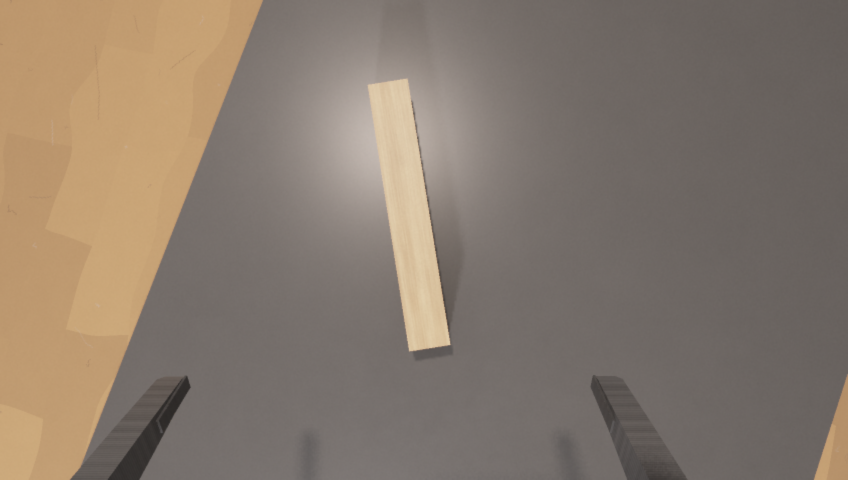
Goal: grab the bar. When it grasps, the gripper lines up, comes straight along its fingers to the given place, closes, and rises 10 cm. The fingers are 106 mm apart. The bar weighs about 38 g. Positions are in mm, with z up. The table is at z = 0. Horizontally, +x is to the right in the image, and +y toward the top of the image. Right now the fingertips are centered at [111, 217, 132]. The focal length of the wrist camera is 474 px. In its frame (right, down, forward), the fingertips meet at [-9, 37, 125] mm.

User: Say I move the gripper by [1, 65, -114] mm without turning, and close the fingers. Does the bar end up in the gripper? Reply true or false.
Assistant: true

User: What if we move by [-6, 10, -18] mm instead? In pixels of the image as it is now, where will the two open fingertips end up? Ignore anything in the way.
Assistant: [199, 332] and [549, 331]

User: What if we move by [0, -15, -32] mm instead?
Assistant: [237, 403] and [558, 403]
